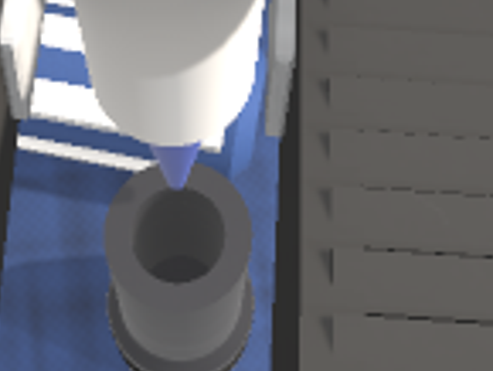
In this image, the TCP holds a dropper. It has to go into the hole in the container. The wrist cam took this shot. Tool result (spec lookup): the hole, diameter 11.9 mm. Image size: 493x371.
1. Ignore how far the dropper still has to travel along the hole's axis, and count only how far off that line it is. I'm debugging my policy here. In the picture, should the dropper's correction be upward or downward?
Downward
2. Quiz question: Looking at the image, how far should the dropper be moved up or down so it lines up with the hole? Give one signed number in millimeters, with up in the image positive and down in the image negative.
-6 mm
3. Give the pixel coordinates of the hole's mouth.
(178, 234)
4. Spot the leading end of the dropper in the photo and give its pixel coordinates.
(176, 181)
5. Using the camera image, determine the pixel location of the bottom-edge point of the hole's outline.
(177, 283)
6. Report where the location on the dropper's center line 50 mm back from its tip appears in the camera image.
(171, 57)
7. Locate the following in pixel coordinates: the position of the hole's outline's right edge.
(225, 234)
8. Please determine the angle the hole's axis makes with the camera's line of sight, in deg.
11.0°
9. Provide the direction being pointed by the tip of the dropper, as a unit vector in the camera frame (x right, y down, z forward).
[0.00, 0.45, 0.89]
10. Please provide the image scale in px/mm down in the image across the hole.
8.1
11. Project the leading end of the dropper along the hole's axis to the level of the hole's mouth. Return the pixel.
(176, 189)
